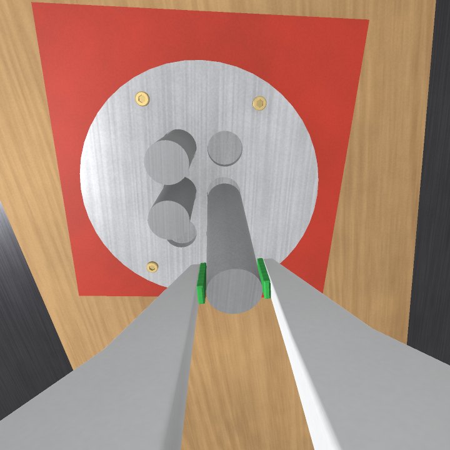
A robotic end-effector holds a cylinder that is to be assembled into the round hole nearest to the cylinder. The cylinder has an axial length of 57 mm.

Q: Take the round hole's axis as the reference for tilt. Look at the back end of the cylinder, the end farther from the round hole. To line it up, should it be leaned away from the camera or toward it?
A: Toward it
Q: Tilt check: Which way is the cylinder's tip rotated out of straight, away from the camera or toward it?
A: The tip is rotated 5.8° toward the camera.
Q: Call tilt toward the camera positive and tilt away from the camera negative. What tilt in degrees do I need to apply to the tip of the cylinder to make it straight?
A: -5.8°
